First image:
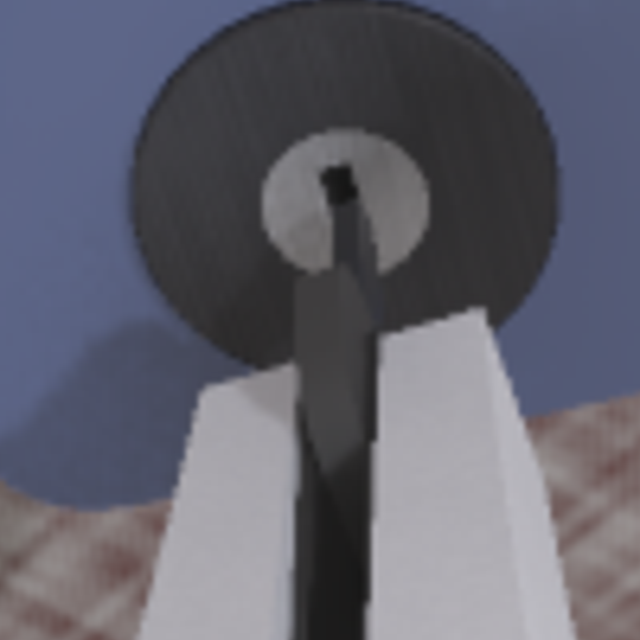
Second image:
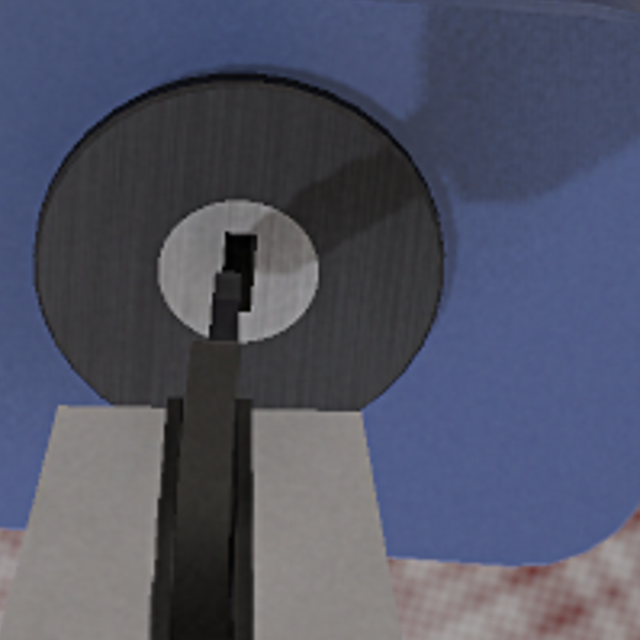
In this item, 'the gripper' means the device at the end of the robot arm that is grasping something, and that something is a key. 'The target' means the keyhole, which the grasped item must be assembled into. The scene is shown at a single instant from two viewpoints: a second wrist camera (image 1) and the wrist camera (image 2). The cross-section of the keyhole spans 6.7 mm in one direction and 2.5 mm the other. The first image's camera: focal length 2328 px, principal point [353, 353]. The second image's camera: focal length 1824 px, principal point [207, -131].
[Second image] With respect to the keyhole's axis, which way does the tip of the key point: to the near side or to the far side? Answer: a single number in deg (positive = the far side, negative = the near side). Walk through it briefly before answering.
If it were straight, the key would be seen about 31° from end-on
It's seen about 30° from end-on
Its back end leans 31 - 30 = 1° to the near side, so its tip points to the far side
Final answer: 1
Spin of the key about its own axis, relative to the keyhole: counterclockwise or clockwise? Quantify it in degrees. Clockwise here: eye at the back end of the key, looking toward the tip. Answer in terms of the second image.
4° counterclockwise
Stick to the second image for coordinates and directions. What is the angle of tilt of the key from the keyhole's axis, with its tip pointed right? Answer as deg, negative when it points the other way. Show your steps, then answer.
Tip at [228, 283]
30 mm back along its center line: [208, 544]
If it were straight, that would be at [222, 549]
The difference has a component of 14.0 px left
At about 16.92 px/mm, that's 14.0 / 16.92 = 0.8 mm
Its back end leans asin(0.8 / 30) = 2° that way, so its tip points right
Final answer: 2
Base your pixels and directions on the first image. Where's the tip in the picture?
[356, 221]
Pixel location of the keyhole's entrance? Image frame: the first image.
[345, 206]
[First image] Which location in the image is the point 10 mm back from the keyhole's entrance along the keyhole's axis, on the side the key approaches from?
[344, 272]
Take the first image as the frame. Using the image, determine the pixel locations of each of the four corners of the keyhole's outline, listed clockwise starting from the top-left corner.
[316, 169], [349, 162], [373, 241], [341, 249]
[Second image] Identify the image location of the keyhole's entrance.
[238, 272]
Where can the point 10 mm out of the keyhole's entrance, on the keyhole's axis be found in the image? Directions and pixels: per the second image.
[237, 345]
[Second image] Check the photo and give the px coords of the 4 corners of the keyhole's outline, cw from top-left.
[225, 231], [258, 234], [250, 311], [218, 309]
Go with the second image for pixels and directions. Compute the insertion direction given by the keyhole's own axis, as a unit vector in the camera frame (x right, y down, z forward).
[0.02, -0.31, 0.95]
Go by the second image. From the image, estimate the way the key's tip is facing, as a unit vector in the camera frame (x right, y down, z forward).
[0.05, -0.30, 0.95]
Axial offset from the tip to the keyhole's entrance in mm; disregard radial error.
2.2 mm
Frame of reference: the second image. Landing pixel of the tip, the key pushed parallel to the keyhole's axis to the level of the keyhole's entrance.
[228, 268]
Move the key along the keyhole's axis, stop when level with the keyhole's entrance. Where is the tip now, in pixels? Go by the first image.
[356, 207]
